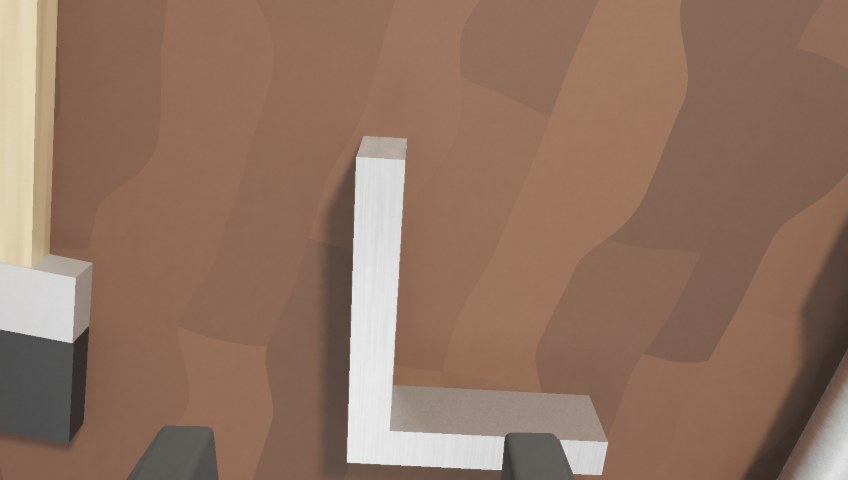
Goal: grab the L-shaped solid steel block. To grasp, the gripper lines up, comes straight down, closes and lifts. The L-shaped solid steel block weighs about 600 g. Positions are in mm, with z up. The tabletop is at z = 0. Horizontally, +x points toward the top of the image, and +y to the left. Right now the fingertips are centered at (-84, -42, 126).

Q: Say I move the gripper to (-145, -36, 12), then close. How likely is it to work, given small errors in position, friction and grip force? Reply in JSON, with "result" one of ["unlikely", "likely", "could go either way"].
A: {"result": "unlikely"}

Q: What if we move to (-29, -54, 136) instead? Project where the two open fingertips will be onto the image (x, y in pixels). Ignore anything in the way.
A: (241, 187) and (614, 196)

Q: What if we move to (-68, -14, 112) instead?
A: (80, 347) and (347, 353)

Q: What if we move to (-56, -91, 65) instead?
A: (474, 207) and (676, 211)

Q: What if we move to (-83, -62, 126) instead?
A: (331, 462) and (613, 468)

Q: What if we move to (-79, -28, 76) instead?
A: (213, 313) and (418, 317)
